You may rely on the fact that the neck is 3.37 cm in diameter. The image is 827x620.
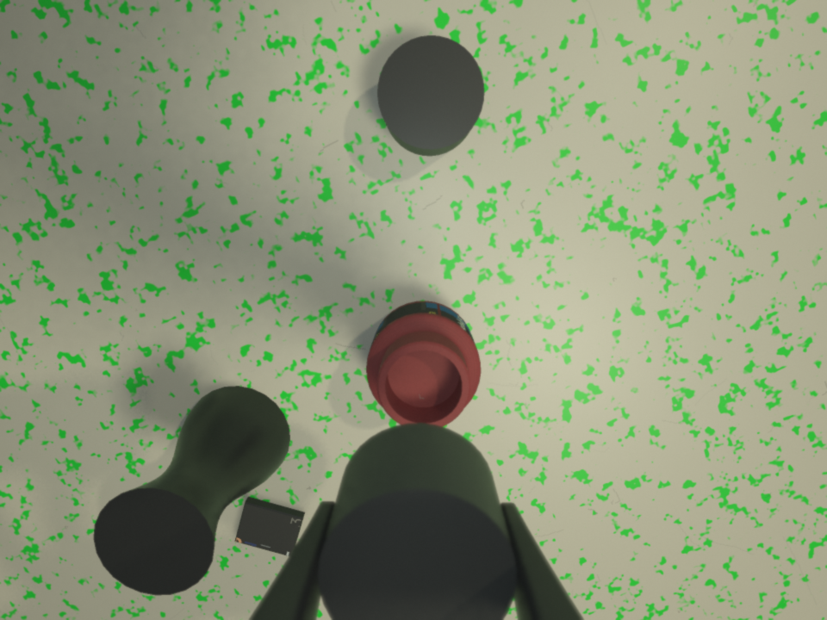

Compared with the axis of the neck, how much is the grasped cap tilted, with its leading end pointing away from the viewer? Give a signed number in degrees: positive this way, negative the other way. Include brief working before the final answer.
Leading end at [417, 494]
20 mm back along its center line: [417, 547]
If it were straight, that would be at [416, 547]
The difference has a component of 0.2 px away from the viewer
At about 4.28 px/mm, that's 0.2 / 4.28 = 0.0 mm
Its rear end leans asin(0.0 / 20) = 0° that way
Answer: 0
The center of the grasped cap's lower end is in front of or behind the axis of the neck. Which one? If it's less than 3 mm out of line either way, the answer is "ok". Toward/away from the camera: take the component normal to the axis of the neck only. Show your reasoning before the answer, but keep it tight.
Leading end at [417, 494], neck at [423, 387]
Gap along the axis ≈ 61.3 mm
Pushed straight on, it lands at [418, 401]
Its miss has a component of 13.7 px away from the viewer
Scale that way ≈ 2.64 px/mm
Offset = 13.7 / 2.64 = 5.2 mm
Answer: behind
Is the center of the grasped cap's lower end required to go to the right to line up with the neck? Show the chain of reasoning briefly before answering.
Leading end at [417, 494], neck at [423, 387]
Gap along the axis ≈ 61.3 mm
Pushed straight on, it lands at [418, 401]
Its miss has a component of 4.9 px to the left
Scale that way ≈ 2.79 px/mm
Offset = 4.9 / 2.79 = 1.8 mm
Answer: yes
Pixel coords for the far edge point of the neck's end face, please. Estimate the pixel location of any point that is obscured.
[423, 429]
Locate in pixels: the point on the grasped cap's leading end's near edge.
[417, 422]
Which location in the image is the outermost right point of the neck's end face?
[468, 387]
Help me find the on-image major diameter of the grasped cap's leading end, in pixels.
154 px
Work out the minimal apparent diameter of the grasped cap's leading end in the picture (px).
139 px
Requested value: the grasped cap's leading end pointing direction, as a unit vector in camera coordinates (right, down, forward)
[0.01, -0.21, 0.98]
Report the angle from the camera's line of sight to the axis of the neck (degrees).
20°
